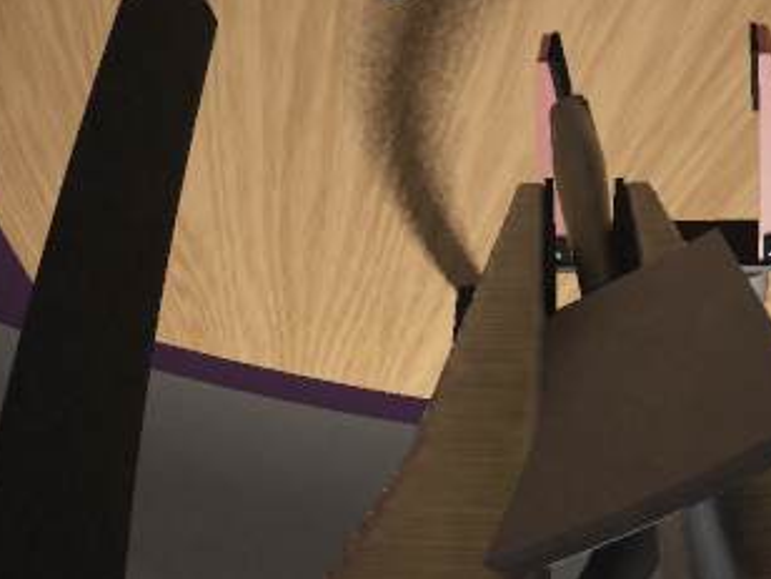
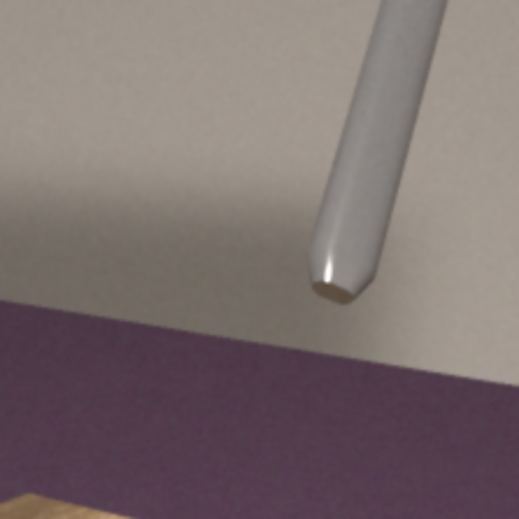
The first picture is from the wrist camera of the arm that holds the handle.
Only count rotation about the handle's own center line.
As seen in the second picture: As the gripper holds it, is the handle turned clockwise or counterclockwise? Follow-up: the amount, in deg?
29 deg clockwise
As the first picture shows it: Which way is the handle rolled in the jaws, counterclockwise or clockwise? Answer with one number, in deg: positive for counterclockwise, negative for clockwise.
29
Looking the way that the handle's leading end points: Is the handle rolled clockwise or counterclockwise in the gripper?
counterclockwise
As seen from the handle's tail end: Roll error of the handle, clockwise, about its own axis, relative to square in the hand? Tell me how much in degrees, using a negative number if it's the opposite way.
-29
